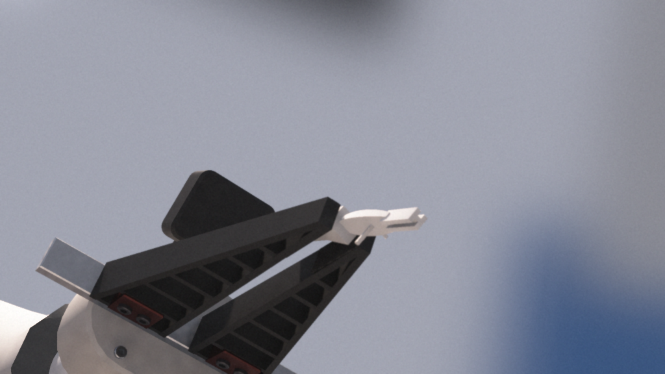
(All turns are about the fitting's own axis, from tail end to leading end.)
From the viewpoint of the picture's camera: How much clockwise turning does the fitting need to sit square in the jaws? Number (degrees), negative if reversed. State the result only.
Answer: -14.1
